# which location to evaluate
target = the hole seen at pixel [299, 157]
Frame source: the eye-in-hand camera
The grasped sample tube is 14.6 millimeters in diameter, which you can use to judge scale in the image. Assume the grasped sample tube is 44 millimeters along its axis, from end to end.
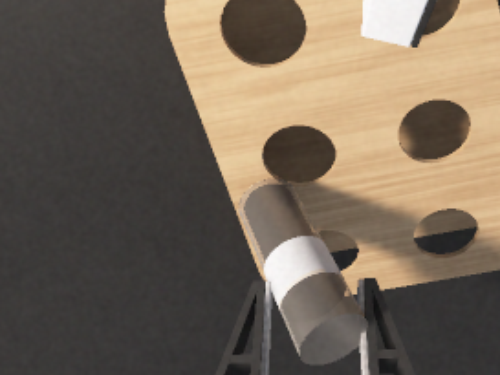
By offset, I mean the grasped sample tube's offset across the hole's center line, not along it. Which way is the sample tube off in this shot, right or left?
It's off to the left.

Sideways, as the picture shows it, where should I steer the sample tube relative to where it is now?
Further right

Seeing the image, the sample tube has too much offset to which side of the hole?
The left

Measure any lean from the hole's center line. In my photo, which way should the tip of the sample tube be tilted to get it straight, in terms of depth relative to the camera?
Away from the camera

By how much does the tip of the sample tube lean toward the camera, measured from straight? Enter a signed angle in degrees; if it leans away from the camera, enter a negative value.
2°

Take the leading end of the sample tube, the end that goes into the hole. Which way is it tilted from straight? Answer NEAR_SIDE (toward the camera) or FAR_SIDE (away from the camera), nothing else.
NEAR_SIDE

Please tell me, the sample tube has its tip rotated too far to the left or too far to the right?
Too far to the left.

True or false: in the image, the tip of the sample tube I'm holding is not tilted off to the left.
False

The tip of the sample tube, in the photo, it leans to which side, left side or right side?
left

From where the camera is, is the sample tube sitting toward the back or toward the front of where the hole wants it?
back
